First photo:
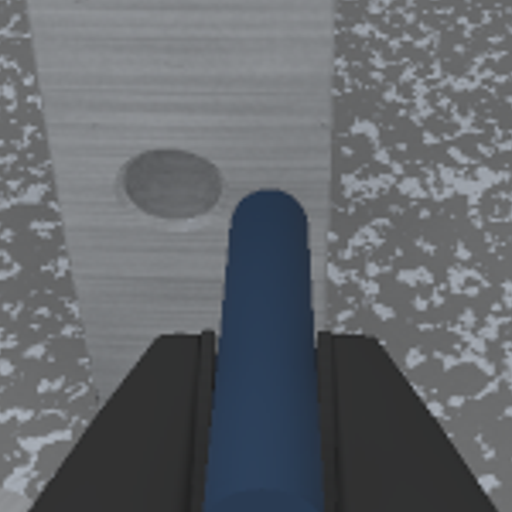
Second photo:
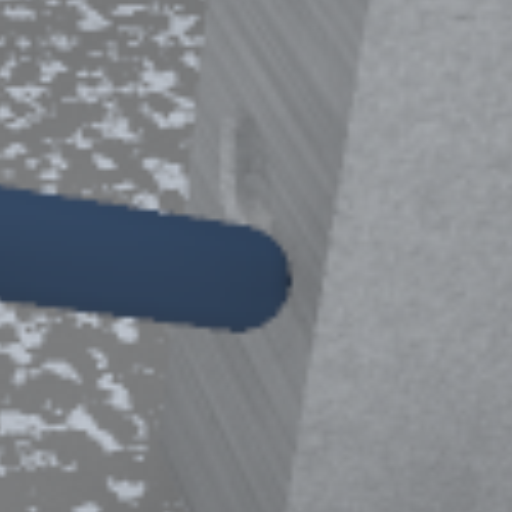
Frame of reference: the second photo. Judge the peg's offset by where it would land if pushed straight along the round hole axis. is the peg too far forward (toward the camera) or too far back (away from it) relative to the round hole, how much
too far forward, 7.0 mm
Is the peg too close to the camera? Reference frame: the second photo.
Yes.
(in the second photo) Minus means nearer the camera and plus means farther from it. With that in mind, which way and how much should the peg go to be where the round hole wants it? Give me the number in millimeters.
+7.0 mm
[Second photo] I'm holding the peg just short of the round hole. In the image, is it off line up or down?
down
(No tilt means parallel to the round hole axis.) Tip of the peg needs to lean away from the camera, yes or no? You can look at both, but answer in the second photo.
No
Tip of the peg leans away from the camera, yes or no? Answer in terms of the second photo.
Yes
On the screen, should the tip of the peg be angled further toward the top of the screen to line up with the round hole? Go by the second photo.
Yes
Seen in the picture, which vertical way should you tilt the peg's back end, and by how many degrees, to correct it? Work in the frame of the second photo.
Down, 14°
